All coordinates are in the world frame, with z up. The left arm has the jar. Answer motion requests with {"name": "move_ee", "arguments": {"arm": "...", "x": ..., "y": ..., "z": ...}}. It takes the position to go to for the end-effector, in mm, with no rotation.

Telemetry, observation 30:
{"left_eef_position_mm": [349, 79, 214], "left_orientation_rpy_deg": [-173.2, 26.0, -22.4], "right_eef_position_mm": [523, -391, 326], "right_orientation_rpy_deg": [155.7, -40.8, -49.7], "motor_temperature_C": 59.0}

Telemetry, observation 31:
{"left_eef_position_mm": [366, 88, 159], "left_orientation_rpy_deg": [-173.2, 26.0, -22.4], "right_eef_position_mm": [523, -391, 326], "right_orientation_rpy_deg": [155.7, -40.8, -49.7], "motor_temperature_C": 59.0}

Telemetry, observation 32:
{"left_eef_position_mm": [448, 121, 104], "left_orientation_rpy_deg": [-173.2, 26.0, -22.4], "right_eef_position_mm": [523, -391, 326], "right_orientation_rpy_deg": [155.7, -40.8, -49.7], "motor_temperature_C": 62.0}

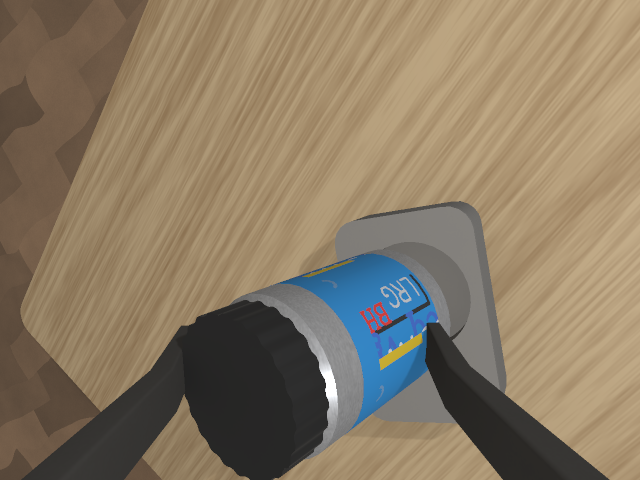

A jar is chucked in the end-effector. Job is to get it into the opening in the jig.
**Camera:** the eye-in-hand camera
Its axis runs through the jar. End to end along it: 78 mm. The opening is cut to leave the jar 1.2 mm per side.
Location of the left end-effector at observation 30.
[349, 79, 214]
